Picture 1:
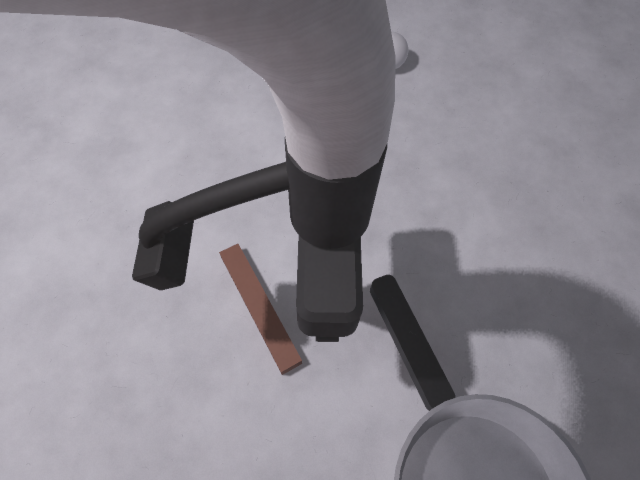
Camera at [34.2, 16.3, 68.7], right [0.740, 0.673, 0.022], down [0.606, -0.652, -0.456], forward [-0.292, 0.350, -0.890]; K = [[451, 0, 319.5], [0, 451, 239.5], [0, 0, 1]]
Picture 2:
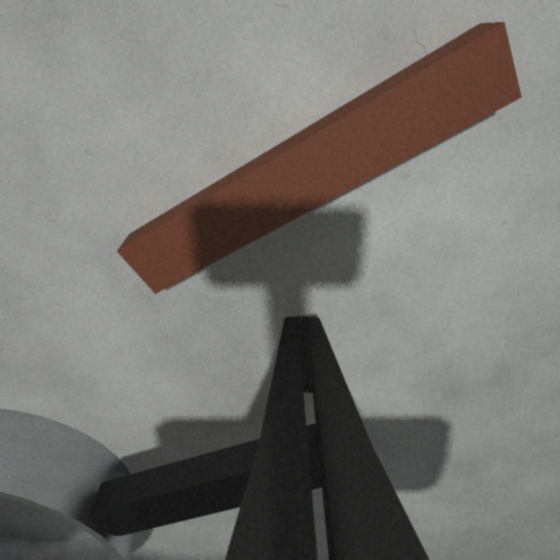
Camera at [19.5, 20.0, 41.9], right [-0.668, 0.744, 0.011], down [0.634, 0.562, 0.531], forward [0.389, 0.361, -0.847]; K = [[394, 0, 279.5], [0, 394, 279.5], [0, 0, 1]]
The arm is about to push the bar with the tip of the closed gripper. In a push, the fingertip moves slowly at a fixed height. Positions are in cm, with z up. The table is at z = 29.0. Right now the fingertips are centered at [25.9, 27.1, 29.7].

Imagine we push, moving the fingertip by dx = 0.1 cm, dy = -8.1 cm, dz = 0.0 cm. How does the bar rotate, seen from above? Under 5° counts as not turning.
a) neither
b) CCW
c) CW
c
